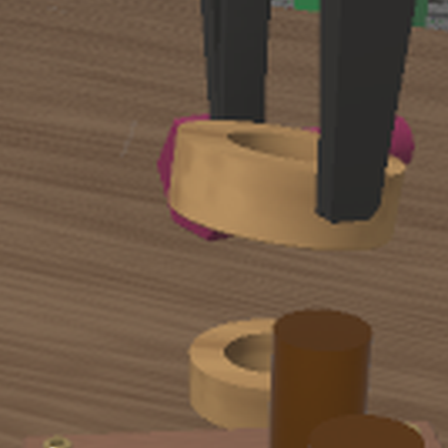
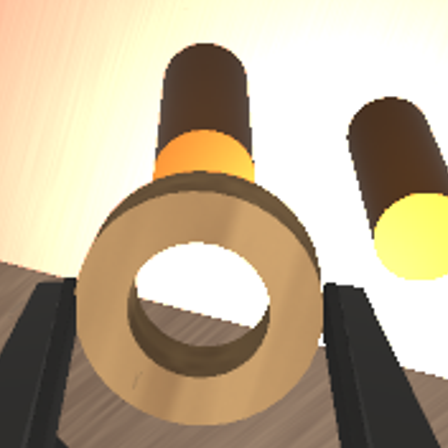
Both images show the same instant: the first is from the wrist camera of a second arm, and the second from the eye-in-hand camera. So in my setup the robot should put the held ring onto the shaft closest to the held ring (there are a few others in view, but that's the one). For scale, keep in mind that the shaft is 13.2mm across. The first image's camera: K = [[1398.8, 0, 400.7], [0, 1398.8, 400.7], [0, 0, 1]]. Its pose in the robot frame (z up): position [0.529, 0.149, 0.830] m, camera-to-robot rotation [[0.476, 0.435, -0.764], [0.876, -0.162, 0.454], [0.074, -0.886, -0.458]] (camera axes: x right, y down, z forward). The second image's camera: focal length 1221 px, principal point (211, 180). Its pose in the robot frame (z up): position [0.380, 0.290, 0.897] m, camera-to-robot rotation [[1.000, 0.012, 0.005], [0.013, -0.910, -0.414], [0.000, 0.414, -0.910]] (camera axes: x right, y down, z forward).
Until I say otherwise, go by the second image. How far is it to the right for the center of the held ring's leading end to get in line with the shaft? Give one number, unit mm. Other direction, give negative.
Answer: 0
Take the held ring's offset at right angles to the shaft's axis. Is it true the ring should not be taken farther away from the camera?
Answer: Yes
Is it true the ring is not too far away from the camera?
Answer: No
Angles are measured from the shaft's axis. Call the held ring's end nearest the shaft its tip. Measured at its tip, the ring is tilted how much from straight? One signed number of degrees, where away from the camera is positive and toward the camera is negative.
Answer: +9°
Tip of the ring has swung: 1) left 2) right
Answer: 2
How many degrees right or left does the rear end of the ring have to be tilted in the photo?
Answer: 4° right.
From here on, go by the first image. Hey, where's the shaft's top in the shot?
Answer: (322, 329)
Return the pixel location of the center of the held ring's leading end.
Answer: (281, 219)
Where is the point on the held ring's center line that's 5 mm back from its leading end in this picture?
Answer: (287, 179)
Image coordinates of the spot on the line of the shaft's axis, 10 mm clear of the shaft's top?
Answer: (326, 258)
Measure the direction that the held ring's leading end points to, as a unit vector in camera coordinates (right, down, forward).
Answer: [-0.18, 0.93, 0.33]
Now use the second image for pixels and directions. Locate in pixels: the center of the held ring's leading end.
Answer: (203, 283)
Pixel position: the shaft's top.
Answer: (204, 177)
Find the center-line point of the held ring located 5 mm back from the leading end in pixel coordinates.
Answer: (200, 298)
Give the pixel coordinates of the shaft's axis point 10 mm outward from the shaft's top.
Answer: (203, 211)
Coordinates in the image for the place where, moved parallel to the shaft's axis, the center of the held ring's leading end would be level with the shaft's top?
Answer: (204, 223)
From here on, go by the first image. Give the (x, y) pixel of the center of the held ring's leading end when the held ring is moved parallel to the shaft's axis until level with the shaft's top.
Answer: (277, 337)
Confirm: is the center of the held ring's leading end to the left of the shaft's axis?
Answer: yes
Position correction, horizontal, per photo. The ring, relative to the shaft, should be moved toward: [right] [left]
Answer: Right
